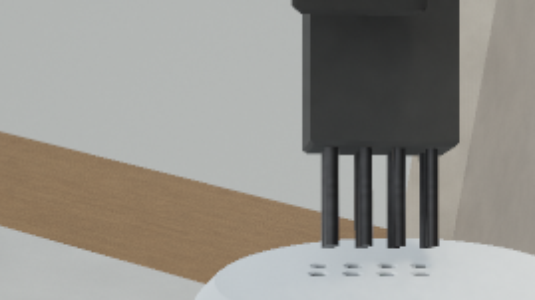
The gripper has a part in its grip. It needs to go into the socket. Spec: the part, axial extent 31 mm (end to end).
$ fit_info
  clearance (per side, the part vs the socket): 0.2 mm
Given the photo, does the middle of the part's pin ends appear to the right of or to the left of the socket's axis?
right
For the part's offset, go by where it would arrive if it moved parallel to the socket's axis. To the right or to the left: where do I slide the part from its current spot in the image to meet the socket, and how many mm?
To the left, 1 mm
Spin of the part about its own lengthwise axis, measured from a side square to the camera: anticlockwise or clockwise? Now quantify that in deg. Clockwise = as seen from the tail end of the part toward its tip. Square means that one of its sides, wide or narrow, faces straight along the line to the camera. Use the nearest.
anticlockwise, 9.0°
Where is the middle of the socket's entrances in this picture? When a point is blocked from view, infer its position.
[370, 269]
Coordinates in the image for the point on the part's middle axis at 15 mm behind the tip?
[379, 50]
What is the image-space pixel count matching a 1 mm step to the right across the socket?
13.3
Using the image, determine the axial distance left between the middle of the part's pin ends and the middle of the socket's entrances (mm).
1 mm
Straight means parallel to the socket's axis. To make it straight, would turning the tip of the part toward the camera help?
No
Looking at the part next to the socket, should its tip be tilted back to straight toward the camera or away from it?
Its tip should be tilted back away from the camera.
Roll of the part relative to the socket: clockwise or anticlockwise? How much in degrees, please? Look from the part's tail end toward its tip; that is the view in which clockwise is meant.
anticlockwise, 9.6°
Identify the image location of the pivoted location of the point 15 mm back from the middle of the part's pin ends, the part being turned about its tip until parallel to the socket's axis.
[379, 46]
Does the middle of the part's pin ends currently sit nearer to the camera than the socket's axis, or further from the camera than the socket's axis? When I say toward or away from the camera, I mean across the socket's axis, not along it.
further
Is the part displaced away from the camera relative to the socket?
Yes
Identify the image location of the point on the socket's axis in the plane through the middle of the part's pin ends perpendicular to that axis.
[370, 252]
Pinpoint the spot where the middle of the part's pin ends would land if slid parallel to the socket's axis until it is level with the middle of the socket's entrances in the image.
[380, 263]
